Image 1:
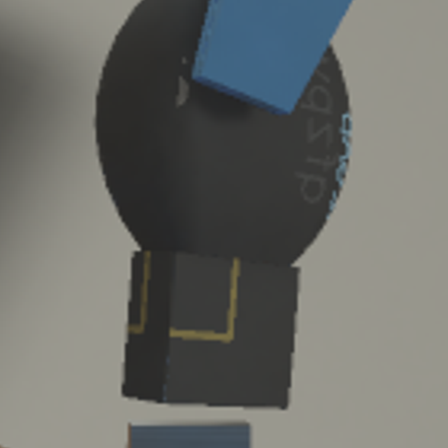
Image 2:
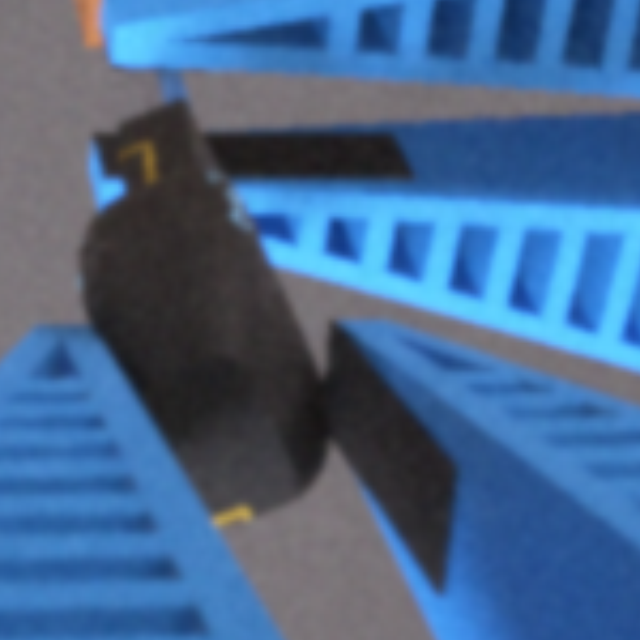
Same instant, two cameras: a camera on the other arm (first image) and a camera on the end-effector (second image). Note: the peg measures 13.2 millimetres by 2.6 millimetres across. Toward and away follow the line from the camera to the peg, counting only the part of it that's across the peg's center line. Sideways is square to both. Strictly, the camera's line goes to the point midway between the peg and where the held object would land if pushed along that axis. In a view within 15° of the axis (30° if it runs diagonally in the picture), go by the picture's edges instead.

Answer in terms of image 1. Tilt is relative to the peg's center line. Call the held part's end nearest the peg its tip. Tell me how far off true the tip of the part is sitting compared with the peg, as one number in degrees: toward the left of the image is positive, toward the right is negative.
3°
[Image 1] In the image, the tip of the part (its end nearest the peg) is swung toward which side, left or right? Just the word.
left
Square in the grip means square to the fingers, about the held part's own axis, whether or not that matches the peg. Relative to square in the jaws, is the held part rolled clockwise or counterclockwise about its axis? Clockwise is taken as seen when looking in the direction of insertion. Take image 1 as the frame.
Counterclockwise
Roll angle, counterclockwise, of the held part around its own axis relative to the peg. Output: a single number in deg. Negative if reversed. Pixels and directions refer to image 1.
27
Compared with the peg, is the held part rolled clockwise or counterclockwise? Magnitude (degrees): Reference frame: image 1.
Counterclockwise, 27 degrees
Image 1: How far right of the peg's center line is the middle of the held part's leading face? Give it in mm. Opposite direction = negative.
2
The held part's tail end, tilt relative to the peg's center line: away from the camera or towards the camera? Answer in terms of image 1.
Away
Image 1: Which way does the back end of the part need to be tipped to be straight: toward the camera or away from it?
The back end needs to be tipped toward the camera.
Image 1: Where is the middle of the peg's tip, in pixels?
(189, 422)
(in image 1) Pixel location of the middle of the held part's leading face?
(206, 403)
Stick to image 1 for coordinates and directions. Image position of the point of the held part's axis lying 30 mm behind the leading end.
(226, 126)
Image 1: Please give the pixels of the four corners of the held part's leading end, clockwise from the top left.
(119, 396), (245, 402), (290, 409), (162, 404)
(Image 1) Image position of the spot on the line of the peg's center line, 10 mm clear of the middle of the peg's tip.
(192, 330)
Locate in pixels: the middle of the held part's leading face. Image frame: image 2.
(185, 182)
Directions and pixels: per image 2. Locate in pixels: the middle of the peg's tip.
(181, 186)
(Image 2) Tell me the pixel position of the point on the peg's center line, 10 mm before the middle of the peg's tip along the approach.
(195, 240)
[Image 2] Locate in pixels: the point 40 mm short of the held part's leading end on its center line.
(216, 407)
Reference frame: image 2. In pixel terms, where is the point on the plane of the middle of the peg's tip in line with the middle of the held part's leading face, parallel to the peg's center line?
(182, 171)
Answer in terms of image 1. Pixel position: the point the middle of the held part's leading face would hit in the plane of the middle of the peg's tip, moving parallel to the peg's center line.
(205, 422)
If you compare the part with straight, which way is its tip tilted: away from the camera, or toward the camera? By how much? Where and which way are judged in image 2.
Away from the camera, 6 degrees
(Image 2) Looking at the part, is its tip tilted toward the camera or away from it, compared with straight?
away
